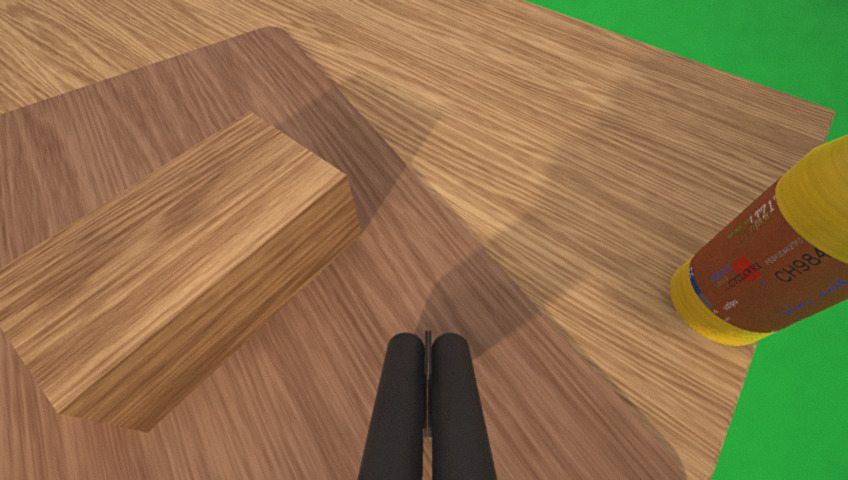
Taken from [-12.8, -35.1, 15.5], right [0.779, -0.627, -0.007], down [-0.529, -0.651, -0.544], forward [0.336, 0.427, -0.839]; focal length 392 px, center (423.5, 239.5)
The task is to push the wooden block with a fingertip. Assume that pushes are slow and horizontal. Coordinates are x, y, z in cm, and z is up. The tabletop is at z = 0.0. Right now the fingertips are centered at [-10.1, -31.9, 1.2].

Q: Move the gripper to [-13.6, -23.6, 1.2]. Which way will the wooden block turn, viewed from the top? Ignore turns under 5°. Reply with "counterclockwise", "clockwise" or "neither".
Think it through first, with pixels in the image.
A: The push goes from [428, 357] to [241, 256].
In the image, it goes mostly left.
The center of mass is at [204, 255]. Projected to the push's height, it's at [214, 265].
The push's line passes above the center of mass.
Pushing left, above the center of mass, turns it counterclockwise.
Answer: counterclockwise

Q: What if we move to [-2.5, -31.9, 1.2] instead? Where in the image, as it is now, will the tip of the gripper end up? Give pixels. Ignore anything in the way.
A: [566, 244]

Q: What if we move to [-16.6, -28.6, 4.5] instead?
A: [169, 377]
